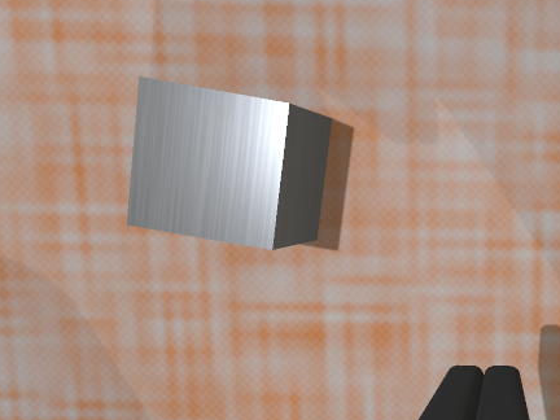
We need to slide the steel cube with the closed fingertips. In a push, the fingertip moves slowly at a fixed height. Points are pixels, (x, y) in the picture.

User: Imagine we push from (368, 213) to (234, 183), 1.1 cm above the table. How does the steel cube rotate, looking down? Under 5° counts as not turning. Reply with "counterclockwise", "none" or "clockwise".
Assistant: clockwise
